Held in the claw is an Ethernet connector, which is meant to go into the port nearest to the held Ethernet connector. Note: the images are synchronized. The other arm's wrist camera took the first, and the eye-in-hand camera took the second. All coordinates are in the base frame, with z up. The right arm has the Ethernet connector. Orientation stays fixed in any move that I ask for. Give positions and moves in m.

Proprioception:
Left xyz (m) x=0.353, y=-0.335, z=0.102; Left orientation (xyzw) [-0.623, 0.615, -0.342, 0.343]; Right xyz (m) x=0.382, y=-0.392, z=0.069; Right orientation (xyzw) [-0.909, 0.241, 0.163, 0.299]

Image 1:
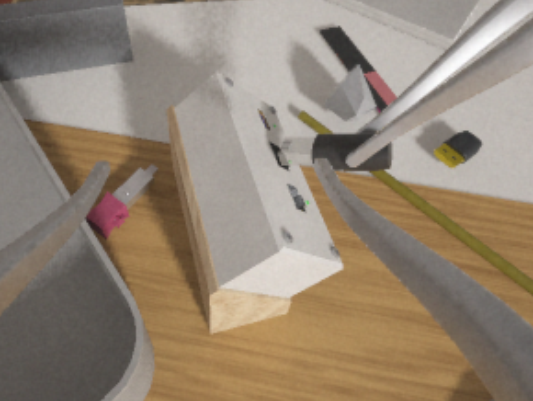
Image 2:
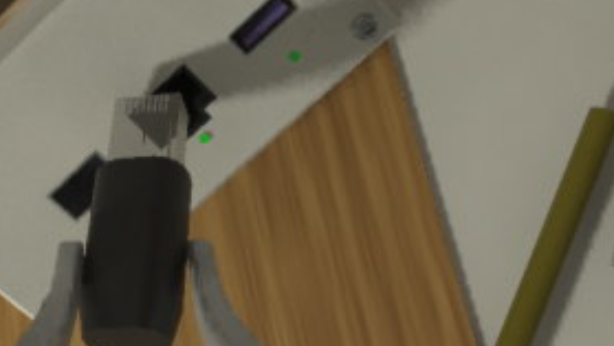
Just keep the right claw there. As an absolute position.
x=0.382, y=-0.392, z=0.069
